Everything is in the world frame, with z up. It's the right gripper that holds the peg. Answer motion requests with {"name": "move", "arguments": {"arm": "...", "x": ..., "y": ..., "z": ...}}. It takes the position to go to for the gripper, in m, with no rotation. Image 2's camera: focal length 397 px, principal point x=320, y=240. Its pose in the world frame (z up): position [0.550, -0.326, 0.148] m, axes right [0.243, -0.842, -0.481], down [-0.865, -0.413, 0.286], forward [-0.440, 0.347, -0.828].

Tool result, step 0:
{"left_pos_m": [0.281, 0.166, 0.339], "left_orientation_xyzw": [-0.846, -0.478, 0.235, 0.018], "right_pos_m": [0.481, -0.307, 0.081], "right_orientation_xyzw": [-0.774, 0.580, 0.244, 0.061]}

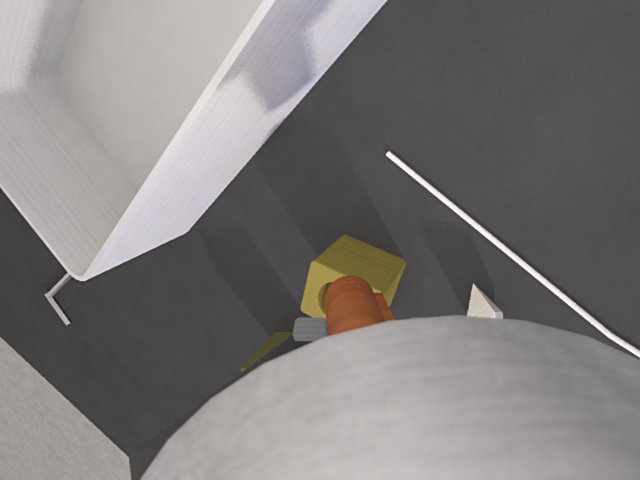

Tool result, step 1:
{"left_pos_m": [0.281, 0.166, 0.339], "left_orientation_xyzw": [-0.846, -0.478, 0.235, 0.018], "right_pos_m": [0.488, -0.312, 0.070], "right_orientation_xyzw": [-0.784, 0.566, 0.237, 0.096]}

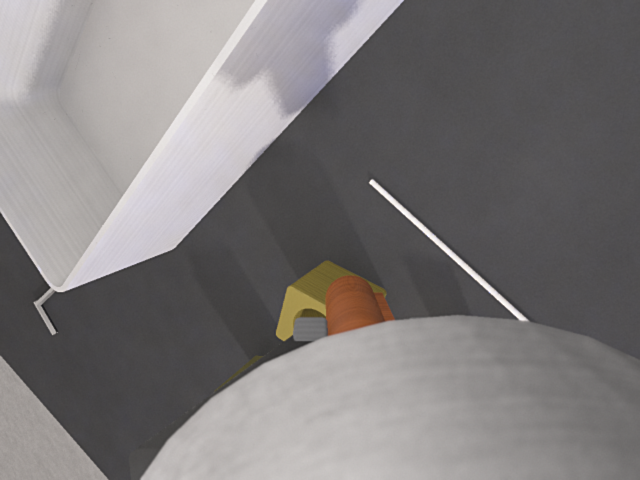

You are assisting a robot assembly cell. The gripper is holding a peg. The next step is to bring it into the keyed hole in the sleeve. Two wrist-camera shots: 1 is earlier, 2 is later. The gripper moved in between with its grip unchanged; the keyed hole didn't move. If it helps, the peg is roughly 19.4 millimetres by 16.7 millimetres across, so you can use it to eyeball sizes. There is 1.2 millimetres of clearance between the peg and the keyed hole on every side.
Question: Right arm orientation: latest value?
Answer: [-0.784, 0.566, 0.237, 0.096]
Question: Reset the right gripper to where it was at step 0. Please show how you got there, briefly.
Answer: Now at [0.488, -0.312, 0.070]
Move by [-0.007, 0.005, 0.011]
x: 0.488 - 0.007 = 0.481
y: -0.312 + 0.005 = -0.307
z: 0.070 + 0.011 = 0.081
=> {"name": "move", "arguments": {"arm": "right", "x": 0.481, "y": -0.307, "z": 0.081}}
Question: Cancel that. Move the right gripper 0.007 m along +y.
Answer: {"name": "move", "arguments": {"arm": "right", "x": 0.488, "y": -0.305, "z": 0.070}}
